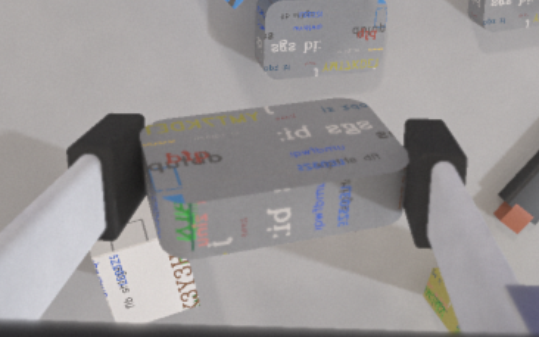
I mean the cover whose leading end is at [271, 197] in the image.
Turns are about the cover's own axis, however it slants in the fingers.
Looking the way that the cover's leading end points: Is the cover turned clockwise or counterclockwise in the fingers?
Counterclockwise

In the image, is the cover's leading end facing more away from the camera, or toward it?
Away

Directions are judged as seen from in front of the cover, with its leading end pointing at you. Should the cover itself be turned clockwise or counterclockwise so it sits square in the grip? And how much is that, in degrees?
Counterclockwise, 20°
